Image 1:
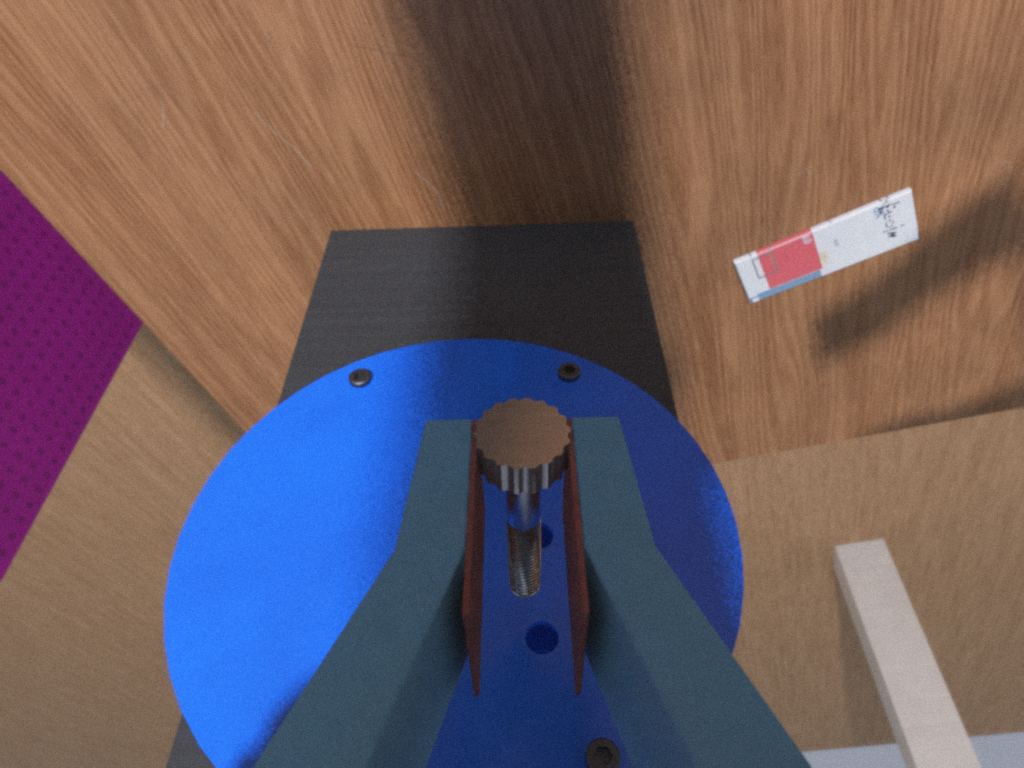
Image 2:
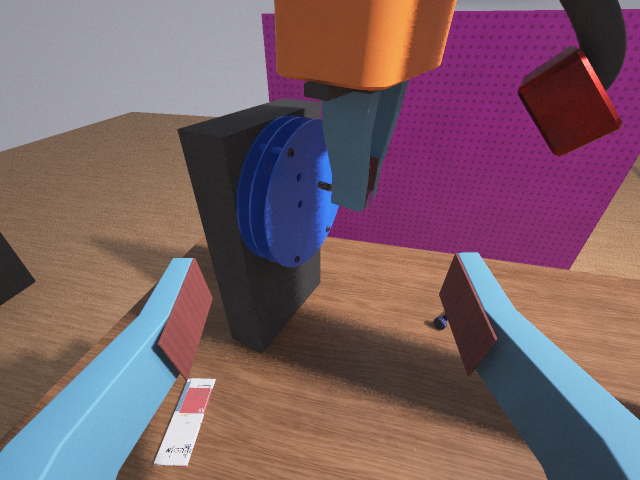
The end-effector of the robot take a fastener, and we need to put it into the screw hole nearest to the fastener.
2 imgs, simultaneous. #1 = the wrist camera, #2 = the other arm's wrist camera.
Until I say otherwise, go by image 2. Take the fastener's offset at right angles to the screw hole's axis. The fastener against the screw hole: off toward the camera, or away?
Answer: away

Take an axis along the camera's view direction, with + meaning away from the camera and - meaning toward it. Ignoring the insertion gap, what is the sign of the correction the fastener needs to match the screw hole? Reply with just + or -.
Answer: -

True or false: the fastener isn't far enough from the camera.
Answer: False

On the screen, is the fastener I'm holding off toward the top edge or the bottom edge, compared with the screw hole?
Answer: bottom

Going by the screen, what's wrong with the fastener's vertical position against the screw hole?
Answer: It's low

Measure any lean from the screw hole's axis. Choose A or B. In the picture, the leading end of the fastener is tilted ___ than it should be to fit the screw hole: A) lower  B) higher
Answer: B
